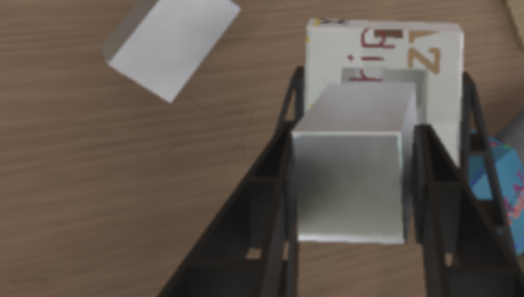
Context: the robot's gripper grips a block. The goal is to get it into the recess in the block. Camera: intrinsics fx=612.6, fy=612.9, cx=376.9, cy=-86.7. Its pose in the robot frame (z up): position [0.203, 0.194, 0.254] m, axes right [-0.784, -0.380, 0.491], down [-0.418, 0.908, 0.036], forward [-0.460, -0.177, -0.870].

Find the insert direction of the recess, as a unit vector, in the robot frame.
[-0.44, -0.18, -0.88]
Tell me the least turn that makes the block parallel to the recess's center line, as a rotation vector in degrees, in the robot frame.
[4, -8, 0]
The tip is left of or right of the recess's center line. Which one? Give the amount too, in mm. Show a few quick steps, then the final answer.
Tip at (374,125), recess at (382,111)
Gap along the axis ≈ 17.4 mm
Pushed straight in, it lands at (373,107)
Its miss has a component of 8.7 px left
Scale that way ≈ 2.98 px/mm
Offset = 8.7 / 2.98 = 2.9 mm
Answer: Left, 2.9 mm
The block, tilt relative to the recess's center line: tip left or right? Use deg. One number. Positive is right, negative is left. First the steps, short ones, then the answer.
Tip at (374,125)
30 mm back along its center line: (356,167)
If it were straight, that would be at (375,167)
The difference has a component of 18.9 px left
At about 3.87 px/mm, that's 18.9 / 3.87 = 4.9 mm
Its rear end leans asin(4.9 / 30) = 9° that way, so its tip points right
Answer: 9
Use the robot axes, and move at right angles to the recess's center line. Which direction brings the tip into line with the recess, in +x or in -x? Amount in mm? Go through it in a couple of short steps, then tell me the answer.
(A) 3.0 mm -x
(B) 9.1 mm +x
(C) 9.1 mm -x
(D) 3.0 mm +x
Move right ≈ 2.9 mm, along [-0.77, -0.44, 0.47]
Move away from the camera ≈ 1.7 mm, along [-0.47, 0.88, 0.05]
x: 2.9 × -0.77 + 1.7 × -0.47 = -3.0 mm
Answer: A
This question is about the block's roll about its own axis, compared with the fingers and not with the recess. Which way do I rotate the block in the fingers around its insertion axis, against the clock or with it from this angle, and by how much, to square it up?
With the clock, 5°
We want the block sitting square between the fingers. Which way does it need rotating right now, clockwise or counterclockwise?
It needs rotating clockwise, by 5°.
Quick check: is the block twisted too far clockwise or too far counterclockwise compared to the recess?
counterclockwise
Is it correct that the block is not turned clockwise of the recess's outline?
Yes
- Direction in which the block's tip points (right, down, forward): [0.14, -0.01, 0.99]
